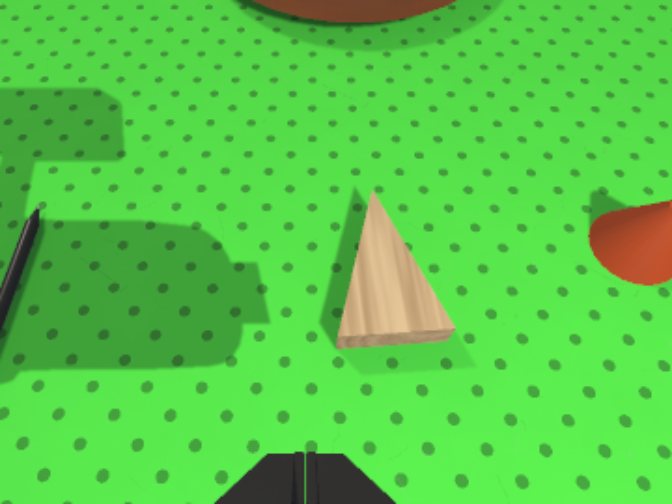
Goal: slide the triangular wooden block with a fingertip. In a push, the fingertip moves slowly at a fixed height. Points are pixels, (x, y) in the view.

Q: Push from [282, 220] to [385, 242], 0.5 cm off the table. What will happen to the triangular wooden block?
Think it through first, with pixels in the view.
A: In the view, it goes mostly right.
The center of mass is at [385, 287]. Projected to the push's height, it's at [384, 291].
The push's line passes above the center of mass.
Pushing right, above the center of mass, turns it clockwise.
Answer: It slides, and turns clockwise by about 45° (seen from above).
